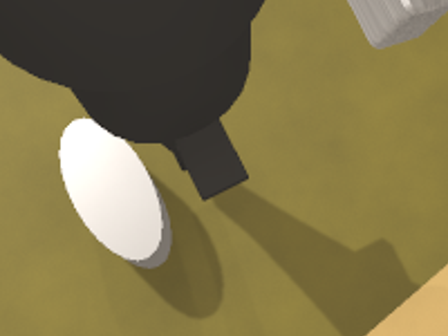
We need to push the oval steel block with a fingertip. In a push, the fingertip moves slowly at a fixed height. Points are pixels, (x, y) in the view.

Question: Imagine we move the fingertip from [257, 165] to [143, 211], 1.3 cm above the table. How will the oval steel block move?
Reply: It slides, and turns clockwise by about 5° (seen from above).
